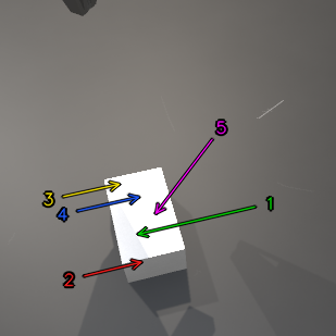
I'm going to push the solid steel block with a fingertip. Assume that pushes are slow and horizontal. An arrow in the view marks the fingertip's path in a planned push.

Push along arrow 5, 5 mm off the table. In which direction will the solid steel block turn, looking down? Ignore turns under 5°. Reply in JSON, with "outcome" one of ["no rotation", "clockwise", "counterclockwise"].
{"outcome": "counterclockwise"}
